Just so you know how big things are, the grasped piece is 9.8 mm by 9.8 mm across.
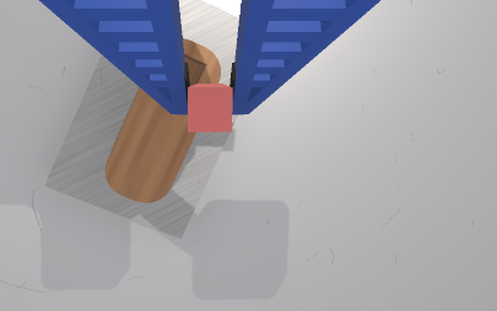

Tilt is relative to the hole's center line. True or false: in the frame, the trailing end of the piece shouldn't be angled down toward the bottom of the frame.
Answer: False
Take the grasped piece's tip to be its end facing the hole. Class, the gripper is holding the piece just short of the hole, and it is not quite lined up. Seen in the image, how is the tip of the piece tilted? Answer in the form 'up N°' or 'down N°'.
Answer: down 3°
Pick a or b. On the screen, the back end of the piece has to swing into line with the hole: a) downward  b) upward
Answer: a
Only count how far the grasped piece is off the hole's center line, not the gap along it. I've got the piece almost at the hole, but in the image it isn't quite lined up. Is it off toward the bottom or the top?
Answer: bottom
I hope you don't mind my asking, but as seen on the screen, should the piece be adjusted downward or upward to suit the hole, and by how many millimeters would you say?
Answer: Upward, 9.2 mm
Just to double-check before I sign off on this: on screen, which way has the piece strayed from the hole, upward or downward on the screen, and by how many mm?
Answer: Downward, 9.2 mm
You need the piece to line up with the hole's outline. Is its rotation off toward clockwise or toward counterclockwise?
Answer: It's off toward counterclockwise.
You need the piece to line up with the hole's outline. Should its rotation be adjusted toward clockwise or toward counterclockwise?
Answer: It should be adjusted toward clockwise.
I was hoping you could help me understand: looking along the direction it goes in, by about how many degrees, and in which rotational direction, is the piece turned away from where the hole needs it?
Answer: 24° counterclockwise
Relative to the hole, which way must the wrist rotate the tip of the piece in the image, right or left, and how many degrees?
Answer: Left, 7 degrees
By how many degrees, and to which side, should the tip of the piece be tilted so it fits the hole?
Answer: 7° to the left
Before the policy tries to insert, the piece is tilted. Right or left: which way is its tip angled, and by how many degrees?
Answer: Right, 7 degrees
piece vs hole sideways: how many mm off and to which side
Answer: 8.5 mm, right
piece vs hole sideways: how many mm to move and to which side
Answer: 8.5 mm, left
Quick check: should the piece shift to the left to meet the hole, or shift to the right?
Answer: It should shift to the left.
